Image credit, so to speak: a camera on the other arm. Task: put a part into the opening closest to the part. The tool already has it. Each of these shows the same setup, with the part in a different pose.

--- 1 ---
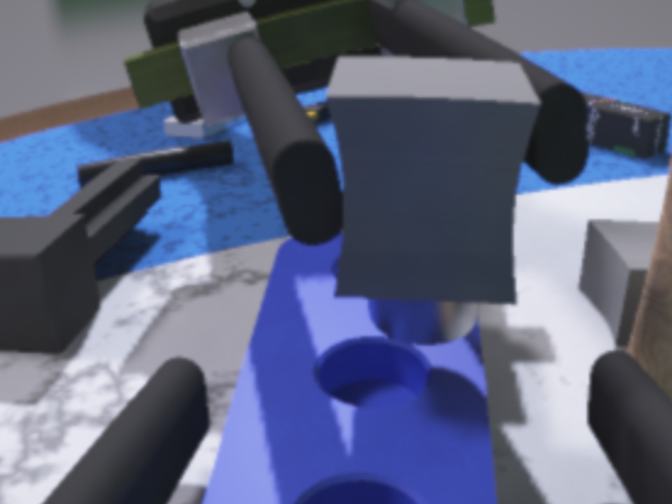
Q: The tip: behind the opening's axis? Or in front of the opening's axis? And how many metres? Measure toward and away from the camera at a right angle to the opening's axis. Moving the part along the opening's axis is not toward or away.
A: behind, 0.0032 m
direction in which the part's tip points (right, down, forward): [0.04, 0.73, 0.68]

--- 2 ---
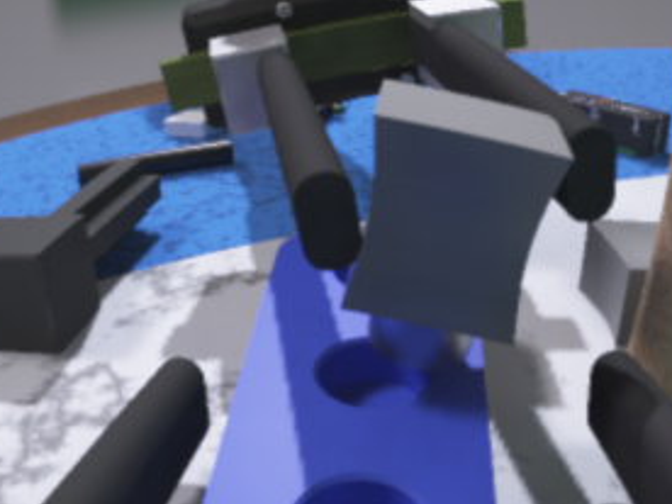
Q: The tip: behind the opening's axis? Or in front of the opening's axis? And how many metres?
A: behind, 0.0036 m
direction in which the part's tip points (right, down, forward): [-0.13, 0.74, 0.66]

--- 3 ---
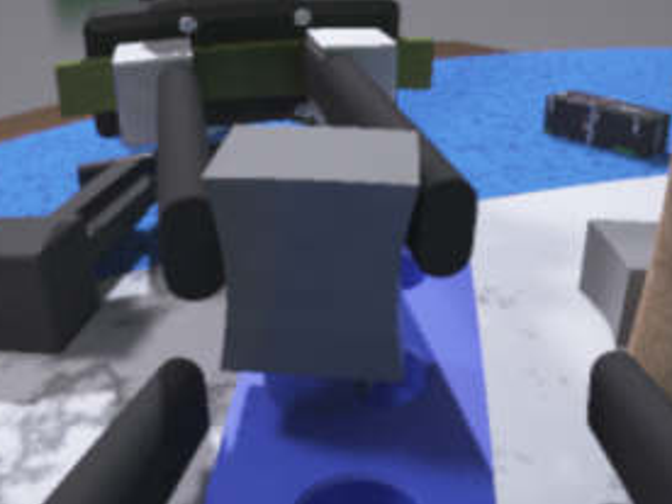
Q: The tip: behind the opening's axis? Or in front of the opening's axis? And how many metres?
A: in front, 0.0053 m
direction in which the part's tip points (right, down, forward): [0.00, 0.74, 0.68]
